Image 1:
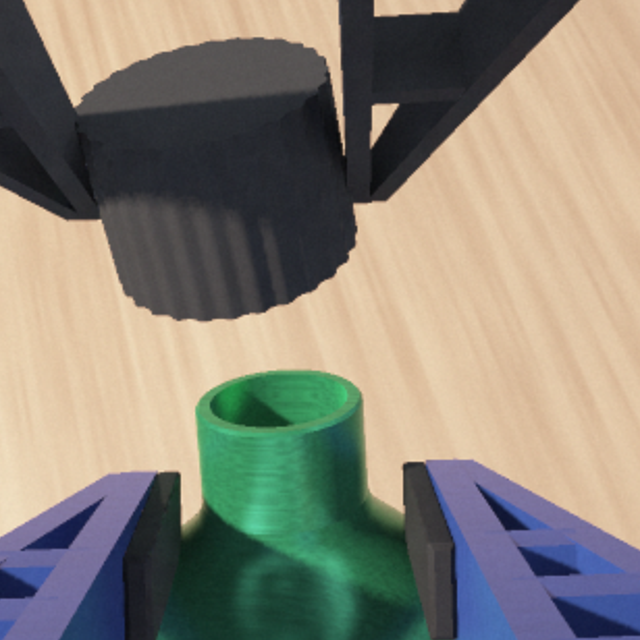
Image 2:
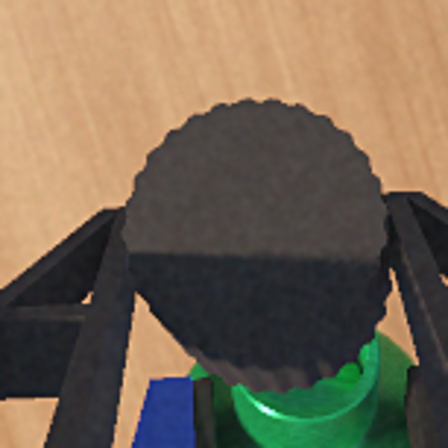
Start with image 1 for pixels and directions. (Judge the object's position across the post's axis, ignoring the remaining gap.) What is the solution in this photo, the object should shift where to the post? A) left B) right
B
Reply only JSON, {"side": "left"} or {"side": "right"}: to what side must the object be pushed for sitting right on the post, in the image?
{"side": "right"}
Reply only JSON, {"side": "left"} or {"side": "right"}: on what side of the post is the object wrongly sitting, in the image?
{"side": "left"}
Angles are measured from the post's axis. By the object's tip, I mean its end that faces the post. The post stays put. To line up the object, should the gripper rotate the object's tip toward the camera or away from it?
Rotate the tip 16.7° toward the camera.
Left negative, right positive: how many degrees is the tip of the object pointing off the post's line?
7.2°
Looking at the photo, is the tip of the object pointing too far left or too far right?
It's pointing too far right.
